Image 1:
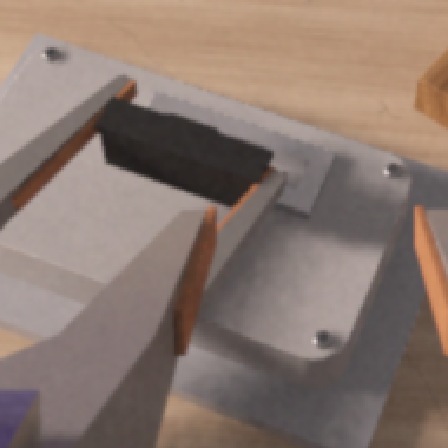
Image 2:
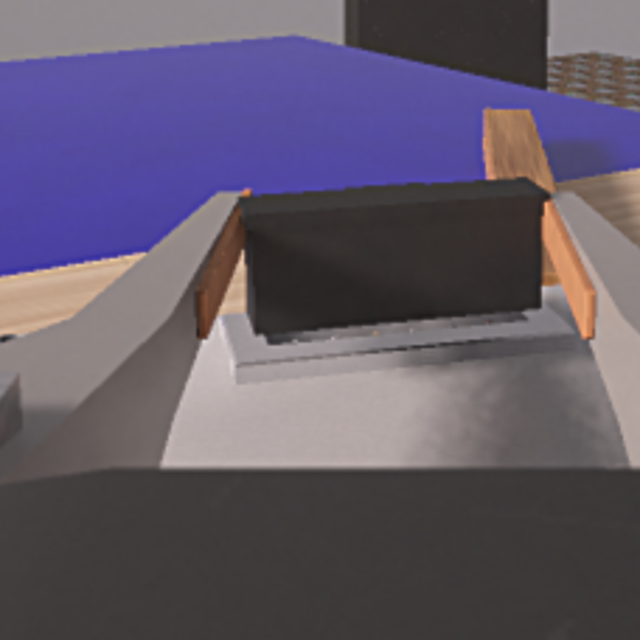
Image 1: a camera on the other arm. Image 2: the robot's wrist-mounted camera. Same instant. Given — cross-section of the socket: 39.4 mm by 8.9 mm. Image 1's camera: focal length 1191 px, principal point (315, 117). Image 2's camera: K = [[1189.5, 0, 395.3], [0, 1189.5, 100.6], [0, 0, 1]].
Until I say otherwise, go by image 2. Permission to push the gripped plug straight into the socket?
Not yet. Move the gripped plug 16 mm further from the camera. Then push it straight in.

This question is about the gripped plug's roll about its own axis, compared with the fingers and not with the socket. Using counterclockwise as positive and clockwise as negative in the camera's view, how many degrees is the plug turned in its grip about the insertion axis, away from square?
+14.2°

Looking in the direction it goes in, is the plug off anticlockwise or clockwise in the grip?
anticlockwise

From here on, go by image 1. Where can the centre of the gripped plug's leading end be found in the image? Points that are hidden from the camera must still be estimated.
(187, 176)

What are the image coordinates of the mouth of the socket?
(229, 150)

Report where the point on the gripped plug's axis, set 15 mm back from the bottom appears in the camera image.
(183, 141)

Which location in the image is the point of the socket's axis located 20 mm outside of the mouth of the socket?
(227, 103)

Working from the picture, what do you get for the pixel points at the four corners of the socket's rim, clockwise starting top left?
(165, 111), (309, 161), (296, 189), (150, 138)

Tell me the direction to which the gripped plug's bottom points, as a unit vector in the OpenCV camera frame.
[-0.04, 0.58, 0.82]

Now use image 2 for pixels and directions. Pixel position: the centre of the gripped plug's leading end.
(394, 312)

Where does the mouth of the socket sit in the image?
(394, 321)

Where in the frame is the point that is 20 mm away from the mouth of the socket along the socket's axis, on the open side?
(395, 192)

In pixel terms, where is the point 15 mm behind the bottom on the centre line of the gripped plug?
(394, 204)

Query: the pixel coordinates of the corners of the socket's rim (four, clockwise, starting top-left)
(259, 323), (509, 300), (529, 320), (267, 345)

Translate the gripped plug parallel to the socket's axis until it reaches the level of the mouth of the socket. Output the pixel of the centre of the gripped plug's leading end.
(394, 365)

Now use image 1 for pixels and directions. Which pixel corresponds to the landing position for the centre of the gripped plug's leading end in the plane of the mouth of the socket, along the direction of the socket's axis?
(189, 193)

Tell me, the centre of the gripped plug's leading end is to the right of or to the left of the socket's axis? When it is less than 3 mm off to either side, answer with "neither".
Left

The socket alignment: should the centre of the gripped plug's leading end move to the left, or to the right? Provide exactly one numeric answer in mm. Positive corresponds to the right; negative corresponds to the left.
+11
